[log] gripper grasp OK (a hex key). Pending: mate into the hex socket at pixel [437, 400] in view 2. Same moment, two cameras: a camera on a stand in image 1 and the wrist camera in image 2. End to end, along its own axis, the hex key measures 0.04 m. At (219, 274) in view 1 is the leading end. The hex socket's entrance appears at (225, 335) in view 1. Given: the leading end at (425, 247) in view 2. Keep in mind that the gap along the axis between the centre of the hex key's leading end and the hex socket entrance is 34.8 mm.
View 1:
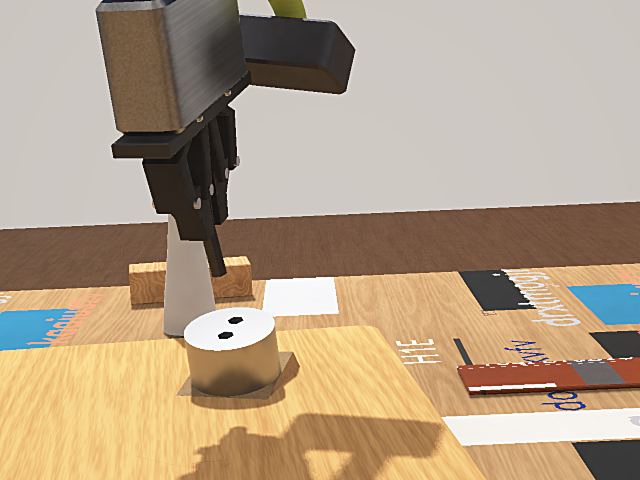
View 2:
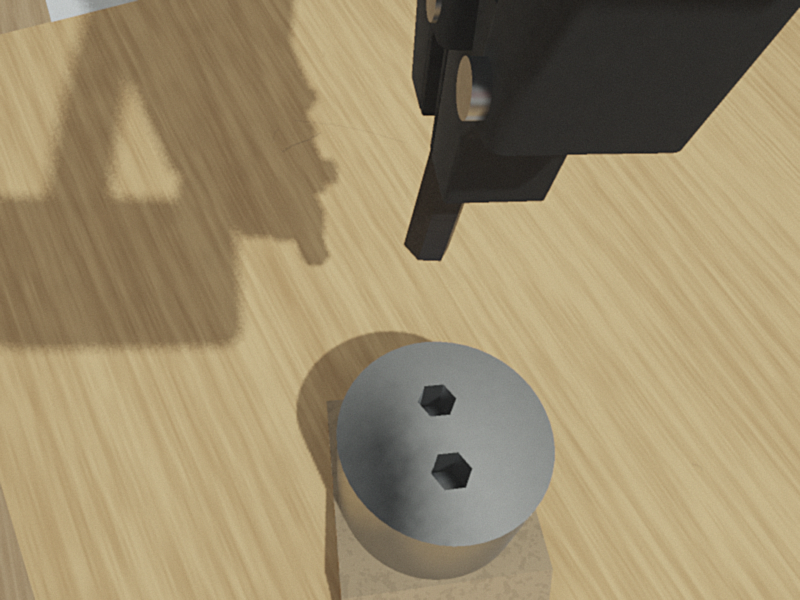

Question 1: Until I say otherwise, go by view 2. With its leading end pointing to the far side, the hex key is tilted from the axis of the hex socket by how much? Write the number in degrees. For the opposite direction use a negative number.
-2

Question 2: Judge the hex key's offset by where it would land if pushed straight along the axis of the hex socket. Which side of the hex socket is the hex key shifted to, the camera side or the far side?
The far side, 7 mm.

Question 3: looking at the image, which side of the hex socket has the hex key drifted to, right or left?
left

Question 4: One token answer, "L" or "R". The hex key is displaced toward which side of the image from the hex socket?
L

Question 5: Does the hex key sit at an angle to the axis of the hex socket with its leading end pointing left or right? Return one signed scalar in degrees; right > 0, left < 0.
-6

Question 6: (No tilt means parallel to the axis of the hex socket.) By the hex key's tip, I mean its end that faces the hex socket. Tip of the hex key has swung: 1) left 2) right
1

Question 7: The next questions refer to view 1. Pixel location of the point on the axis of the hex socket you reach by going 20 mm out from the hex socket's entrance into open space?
(219, 295)

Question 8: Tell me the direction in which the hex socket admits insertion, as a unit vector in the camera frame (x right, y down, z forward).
[0.10, 0.91, 0.39]

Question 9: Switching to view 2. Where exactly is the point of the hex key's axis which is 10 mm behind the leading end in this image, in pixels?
(440, 200)

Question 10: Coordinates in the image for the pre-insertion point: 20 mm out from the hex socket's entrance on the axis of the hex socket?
(452, 343)

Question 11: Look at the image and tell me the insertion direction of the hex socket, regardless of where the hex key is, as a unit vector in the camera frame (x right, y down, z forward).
[-0.08, 0.61, 0.79]

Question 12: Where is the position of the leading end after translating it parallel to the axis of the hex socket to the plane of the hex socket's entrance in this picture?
(406, 364)

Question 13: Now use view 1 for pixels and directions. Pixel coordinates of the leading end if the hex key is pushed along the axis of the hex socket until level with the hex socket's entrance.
(229, 345)

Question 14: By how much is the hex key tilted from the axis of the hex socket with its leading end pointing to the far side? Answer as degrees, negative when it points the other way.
-3

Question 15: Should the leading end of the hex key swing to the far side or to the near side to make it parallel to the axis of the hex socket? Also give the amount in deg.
far side, 3°

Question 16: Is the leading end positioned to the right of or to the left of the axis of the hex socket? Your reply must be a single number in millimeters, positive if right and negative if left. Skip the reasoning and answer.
1

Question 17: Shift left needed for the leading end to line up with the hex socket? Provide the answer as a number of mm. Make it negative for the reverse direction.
1
